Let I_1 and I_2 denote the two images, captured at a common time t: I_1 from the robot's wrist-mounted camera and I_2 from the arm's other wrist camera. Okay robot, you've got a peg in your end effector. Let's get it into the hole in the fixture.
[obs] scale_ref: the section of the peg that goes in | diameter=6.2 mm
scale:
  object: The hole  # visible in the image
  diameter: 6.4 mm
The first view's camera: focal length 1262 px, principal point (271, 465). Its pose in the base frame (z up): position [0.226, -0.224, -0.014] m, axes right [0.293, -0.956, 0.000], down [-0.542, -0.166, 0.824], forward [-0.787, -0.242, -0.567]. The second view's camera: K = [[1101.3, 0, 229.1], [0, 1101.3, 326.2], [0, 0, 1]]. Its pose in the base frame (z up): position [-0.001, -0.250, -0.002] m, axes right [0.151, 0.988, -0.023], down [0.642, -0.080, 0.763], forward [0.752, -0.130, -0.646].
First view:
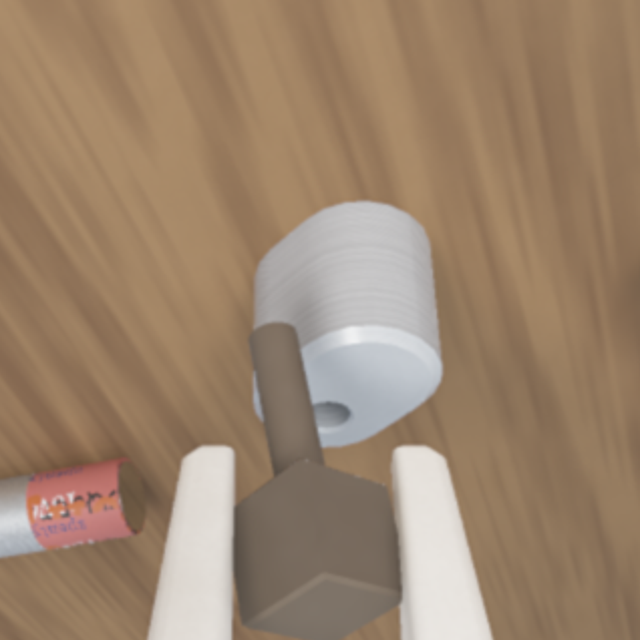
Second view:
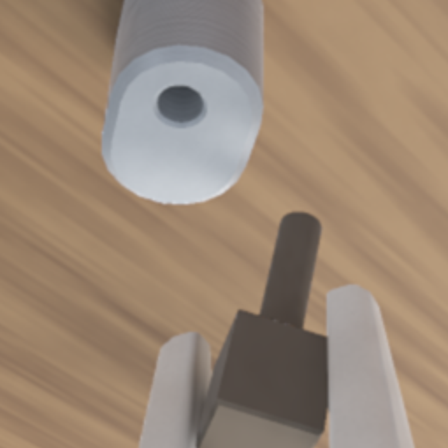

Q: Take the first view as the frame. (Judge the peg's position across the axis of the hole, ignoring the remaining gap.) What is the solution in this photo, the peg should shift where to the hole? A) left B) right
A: B
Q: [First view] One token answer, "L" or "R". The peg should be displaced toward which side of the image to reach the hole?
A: R
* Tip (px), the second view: (300, 226)
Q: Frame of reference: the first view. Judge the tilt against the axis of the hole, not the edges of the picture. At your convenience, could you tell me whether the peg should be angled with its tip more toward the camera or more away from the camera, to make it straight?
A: Away
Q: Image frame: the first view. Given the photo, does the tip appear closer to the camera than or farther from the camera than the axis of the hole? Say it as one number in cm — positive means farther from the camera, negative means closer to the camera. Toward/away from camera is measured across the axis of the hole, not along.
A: -2.3
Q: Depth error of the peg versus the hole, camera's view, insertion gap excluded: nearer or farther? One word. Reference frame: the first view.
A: nearer
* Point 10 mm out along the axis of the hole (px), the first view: (329, 475)
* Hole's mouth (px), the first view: (327, 417)
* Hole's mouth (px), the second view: (180, 106)
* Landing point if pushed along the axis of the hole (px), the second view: (300, 203)
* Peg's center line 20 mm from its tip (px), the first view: (299, 472)
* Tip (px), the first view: (272, 337)
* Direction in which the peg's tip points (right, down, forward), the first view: [-0.16, -0.84, 0.51]
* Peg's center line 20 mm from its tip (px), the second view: (278, 332)
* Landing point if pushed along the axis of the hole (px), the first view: (272, 308)
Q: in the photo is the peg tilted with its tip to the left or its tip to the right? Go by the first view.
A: left
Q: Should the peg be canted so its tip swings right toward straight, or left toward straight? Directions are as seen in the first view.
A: Right
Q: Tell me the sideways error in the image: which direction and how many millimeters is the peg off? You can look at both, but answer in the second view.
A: Right, 17 mm
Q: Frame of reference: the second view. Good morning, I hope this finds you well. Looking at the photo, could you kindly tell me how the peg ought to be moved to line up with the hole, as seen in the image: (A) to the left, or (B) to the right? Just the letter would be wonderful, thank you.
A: A
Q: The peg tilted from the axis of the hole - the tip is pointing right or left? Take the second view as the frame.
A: Right
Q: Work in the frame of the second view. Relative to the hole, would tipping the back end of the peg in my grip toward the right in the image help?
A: Yes
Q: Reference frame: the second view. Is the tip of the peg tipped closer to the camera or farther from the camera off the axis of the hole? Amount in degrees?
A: 1° closer
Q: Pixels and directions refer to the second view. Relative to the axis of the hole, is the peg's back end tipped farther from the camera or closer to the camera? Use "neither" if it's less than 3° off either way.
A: neither
